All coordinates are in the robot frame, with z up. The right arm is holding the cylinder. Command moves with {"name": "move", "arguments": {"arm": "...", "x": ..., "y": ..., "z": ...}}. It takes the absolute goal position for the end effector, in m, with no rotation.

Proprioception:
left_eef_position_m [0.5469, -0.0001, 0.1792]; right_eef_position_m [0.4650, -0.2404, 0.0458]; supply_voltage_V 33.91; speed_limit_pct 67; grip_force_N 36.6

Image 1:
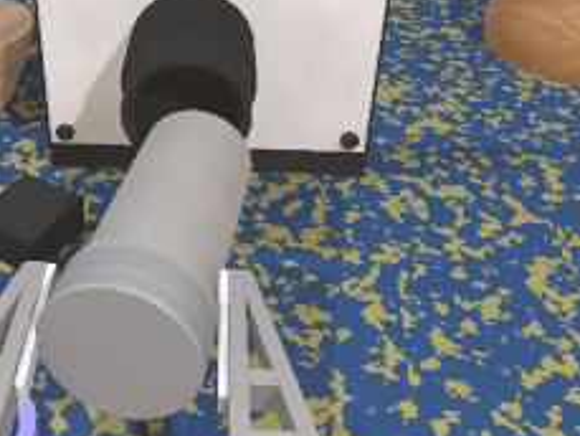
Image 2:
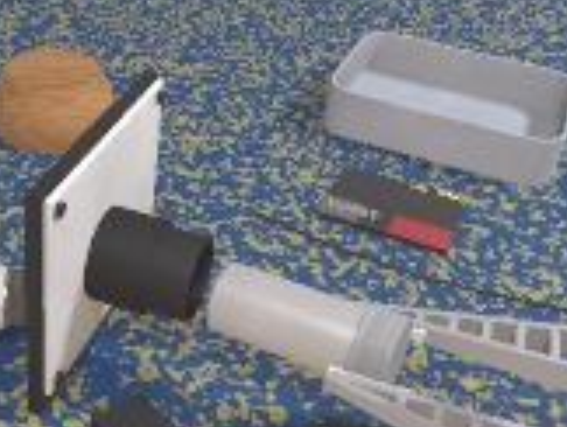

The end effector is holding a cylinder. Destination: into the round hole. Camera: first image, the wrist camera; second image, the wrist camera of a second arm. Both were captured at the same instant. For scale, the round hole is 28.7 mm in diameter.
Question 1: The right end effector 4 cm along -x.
{"name": "move", "arguments": {"arm": "right", "x": 0.4250, "y": -0.2404, "z": 0.0458}}
